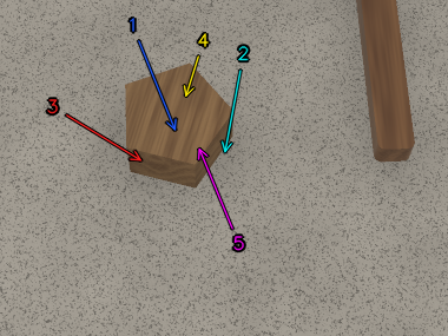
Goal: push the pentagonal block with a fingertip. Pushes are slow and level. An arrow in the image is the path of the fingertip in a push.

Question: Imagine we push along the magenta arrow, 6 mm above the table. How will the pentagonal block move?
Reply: It slides, and turns counterclockwise by about 5° (seen from above).
